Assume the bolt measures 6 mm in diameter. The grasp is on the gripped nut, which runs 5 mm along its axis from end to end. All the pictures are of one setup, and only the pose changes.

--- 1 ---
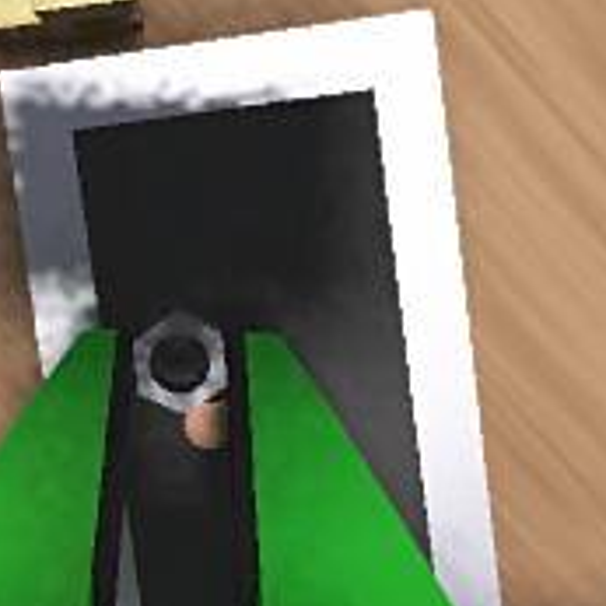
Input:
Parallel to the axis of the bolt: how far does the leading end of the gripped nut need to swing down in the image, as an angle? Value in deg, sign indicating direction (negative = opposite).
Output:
-2
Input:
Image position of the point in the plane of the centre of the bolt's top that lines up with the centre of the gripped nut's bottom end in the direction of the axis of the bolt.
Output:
x=181, y=351

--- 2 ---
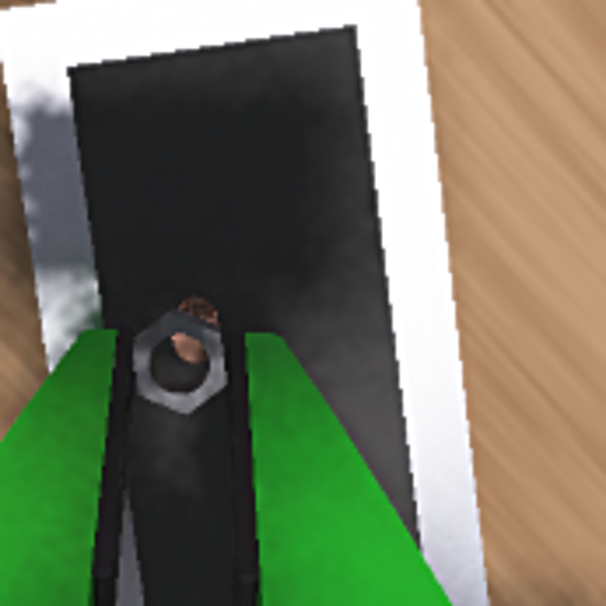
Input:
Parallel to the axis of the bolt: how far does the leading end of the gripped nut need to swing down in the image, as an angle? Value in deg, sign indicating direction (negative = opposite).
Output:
0
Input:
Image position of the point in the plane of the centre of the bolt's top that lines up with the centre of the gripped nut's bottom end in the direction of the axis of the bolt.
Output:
x=181, y=341

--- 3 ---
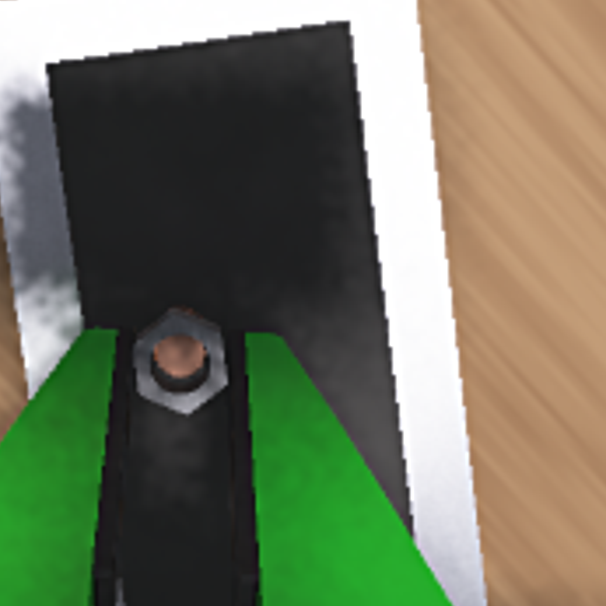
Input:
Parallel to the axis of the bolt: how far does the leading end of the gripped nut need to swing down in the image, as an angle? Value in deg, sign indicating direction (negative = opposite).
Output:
0
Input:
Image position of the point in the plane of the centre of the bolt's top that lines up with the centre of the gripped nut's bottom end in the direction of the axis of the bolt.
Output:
x=180, y=352

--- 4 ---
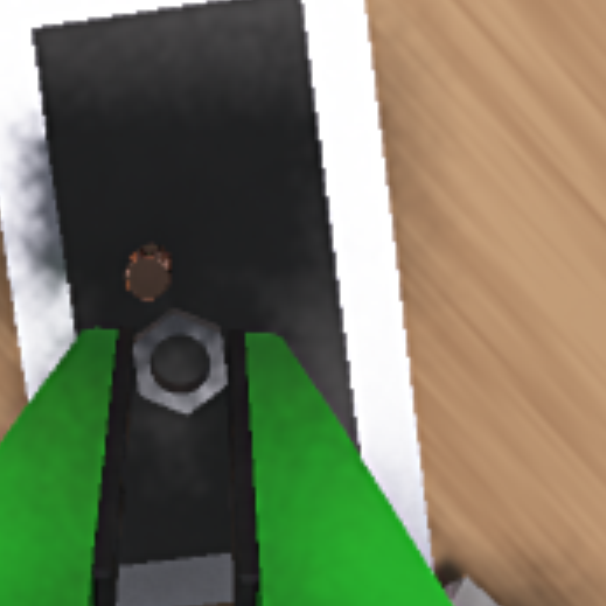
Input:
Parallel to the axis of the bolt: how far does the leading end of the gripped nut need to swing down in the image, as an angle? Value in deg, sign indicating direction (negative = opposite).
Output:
0
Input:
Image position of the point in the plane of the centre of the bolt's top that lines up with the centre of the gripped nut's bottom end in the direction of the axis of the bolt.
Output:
x=181, y=327

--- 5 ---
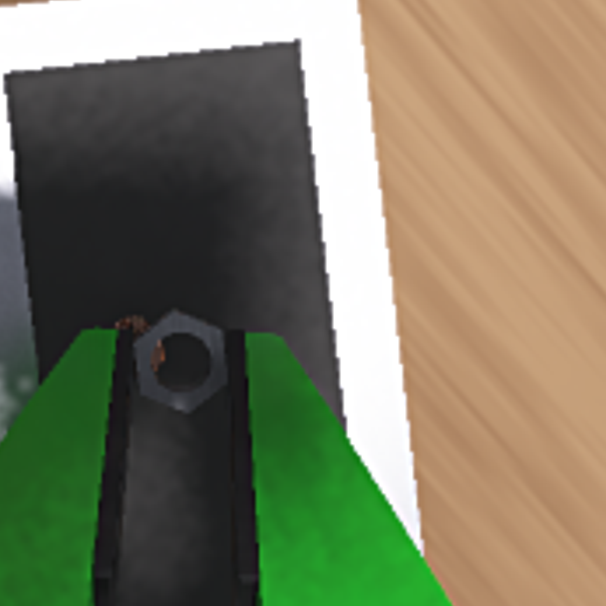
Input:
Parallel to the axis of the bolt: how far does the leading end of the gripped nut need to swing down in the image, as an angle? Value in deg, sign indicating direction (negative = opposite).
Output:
-1
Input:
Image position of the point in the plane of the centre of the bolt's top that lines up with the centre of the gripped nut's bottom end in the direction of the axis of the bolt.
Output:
x=178, y=355

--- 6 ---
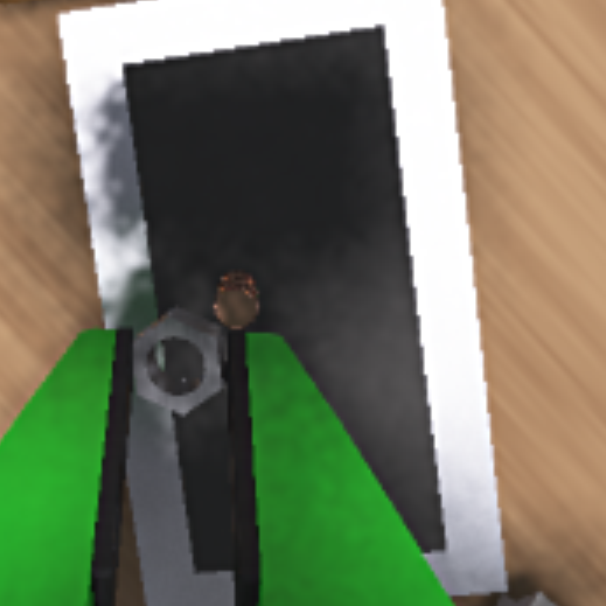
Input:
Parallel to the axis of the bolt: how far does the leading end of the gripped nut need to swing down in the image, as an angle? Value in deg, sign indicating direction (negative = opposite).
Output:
3
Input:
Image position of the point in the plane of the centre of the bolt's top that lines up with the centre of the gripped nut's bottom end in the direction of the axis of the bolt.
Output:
x=194, y=311

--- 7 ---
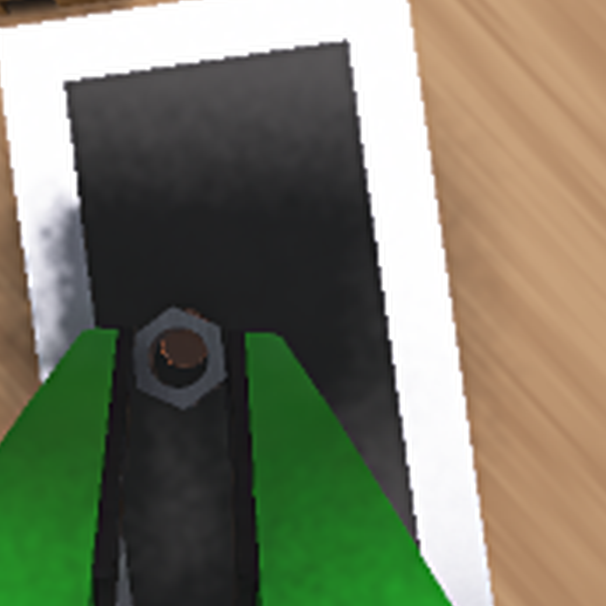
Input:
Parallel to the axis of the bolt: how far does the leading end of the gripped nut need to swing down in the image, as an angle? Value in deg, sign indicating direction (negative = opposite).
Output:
-11
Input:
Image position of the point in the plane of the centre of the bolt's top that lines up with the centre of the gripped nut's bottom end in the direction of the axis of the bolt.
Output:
x=185, y=353
